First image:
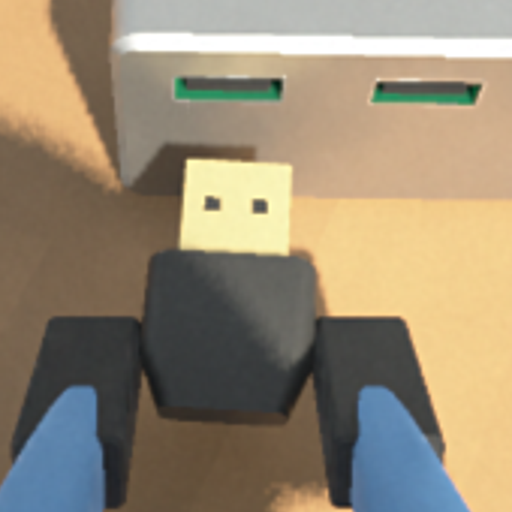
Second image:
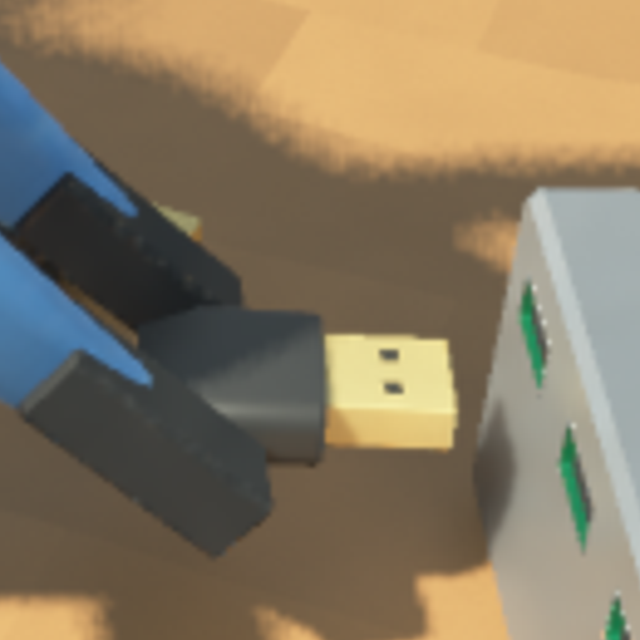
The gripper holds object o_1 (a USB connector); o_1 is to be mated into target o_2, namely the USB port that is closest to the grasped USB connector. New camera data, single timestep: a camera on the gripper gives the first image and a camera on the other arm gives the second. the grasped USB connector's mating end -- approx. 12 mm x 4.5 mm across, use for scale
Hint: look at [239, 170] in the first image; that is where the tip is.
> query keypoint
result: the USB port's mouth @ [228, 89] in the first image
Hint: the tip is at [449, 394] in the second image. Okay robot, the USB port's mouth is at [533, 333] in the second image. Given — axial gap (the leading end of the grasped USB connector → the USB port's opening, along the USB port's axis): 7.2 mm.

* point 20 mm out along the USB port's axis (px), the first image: [229, 247]
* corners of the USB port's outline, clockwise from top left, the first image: [175, 76], [284, 78], [280, 101], [175, 99]
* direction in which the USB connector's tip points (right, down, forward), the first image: [0.07, -0.89, 0.46]
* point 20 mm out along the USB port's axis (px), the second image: [318, 329]
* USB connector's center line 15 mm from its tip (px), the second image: [289, 386]
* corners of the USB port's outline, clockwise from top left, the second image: [527, 274], [549, 350], [539, 394], [518, 317]
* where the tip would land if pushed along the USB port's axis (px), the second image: [524, 395]
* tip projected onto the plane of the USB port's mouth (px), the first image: [238, 117]
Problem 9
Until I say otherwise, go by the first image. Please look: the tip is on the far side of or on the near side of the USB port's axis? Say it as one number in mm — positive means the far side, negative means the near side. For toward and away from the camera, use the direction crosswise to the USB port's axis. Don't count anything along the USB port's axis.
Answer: 6.1
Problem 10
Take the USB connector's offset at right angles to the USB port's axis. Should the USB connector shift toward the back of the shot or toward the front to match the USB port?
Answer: Toward the front
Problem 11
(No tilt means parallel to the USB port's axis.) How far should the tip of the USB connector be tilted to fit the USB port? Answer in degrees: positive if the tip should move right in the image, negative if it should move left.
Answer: -4°
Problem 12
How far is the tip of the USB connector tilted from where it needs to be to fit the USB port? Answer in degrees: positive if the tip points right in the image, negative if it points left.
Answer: +4°
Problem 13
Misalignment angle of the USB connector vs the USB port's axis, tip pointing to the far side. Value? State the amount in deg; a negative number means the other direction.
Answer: -1
